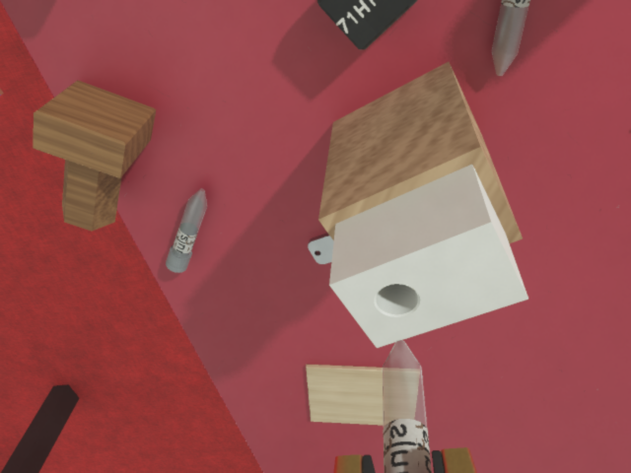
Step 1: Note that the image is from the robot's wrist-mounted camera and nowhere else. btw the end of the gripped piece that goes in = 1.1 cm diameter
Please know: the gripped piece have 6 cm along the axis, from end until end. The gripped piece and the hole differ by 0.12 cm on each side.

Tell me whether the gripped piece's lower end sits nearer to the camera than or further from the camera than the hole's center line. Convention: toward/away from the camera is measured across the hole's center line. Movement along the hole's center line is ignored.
further
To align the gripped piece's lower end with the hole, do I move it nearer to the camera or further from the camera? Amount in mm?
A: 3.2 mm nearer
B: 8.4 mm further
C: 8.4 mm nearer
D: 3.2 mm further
A
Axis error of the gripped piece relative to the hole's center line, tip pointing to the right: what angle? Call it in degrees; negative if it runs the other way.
0.0
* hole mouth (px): (397, 300)
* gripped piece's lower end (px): (400, 342)
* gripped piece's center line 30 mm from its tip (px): (405, 434)
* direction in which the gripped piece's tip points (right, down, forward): [0.09, -0.59, 0.80]
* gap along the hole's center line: 14.6 mm
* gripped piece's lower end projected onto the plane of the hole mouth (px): (398, 308)
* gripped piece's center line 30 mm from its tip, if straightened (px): (405, 434)
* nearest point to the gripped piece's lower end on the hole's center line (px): (398, 335)
